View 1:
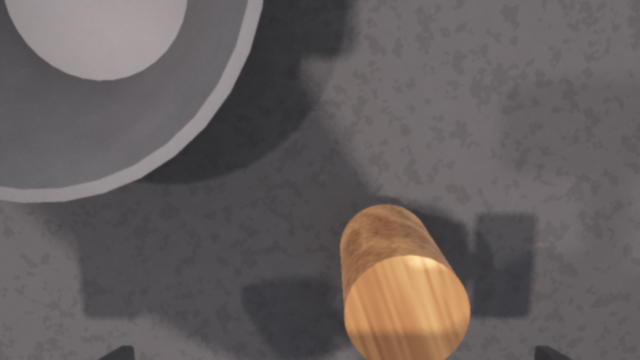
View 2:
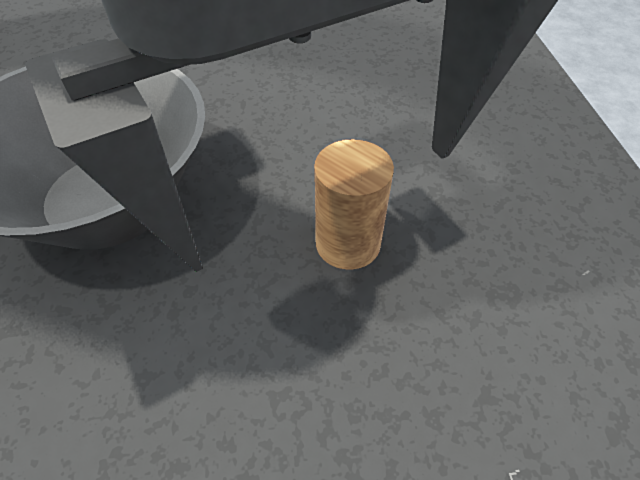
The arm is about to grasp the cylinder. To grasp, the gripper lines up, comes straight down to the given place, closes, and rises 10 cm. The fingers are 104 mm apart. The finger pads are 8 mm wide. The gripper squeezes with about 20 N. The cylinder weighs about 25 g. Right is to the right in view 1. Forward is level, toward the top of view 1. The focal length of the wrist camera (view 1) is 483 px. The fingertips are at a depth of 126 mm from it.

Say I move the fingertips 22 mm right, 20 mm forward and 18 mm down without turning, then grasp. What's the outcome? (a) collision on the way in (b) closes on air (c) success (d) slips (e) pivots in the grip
c
